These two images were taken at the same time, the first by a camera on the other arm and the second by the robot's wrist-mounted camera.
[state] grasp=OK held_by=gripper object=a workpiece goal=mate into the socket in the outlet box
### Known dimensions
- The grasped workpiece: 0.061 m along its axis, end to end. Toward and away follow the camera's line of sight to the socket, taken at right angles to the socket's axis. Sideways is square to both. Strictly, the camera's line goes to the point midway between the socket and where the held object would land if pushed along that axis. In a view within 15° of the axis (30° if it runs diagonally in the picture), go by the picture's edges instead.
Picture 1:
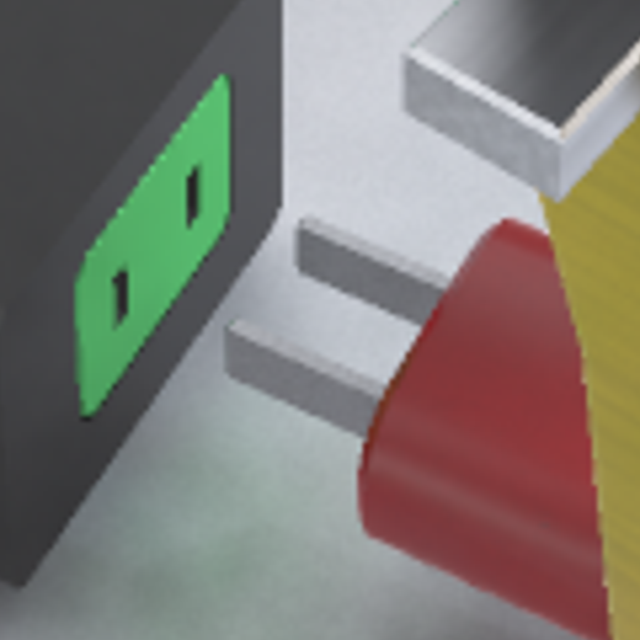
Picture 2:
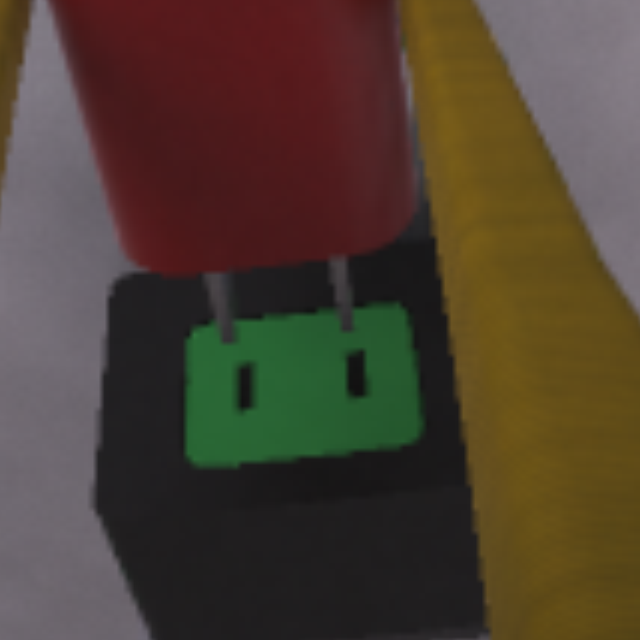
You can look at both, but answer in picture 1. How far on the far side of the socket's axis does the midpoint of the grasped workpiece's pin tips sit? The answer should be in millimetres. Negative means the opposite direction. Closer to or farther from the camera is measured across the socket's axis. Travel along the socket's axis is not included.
+0.1
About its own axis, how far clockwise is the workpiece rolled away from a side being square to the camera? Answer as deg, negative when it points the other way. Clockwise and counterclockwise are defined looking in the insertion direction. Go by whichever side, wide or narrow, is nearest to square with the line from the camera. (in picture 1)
+35
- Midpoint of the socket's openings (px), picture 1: [157, 245]
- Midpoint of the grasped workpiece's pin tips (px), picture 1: [264, 292]
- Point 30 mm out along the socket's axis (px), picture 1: [452, 376]
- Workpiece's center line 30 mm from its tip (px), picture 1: [568, 429]
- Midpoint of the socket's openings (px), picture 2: [300, 380]
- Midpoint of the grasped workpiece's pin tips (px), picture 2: [288, 318]
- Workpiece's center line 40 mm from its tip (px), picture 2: [230, 28]
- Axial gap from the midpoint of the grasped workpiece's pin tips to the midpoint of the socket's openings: 11.1 mm
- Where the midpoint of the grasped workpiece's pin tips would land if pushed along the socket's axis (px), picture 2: [300, 380]
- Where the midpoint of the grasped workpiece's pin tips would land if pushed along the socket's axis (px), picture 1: [158, 245]
